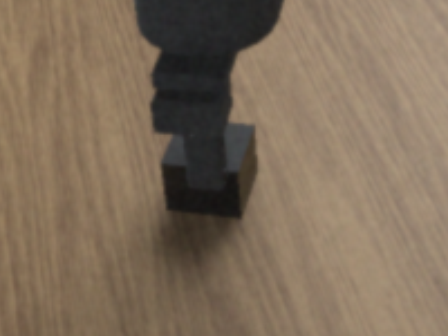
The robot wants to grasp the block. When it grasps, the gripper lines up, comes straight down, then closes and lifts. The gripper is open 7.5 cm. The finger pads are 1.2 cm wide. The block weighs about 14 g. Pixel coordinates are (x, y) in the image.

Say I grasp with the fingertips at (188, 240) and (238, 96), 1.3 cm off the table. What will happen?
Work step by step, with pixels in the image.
Way in: clear.
The fingers overlap it by 0.9 cm from their tips.
Width at the pads: 2.4 cm
Once gripped, the pads press on it head-on.
Weight: about 14 g
Center of mass: (210, 167), 0.2 cm horizontally from the middle of where it's gripped
The pads can hold that.
Answer: It's held firmly, and lifts cleanly.
